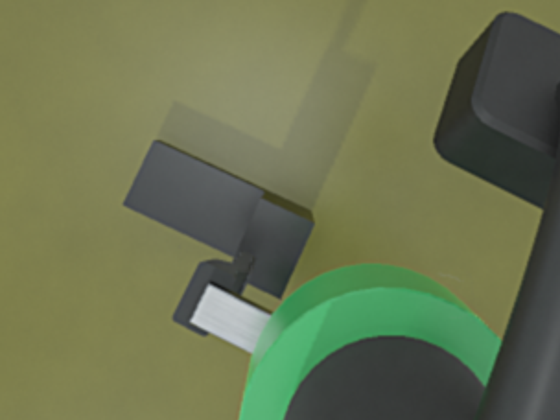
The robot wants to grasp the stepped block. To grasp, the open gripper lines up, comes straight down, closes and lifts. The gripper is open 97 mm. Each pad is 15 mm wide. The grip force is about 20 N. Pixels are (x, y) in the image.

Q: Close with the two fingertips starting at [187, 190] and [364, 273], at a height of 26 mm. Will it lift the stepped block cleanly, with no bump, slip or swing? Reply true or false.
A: true
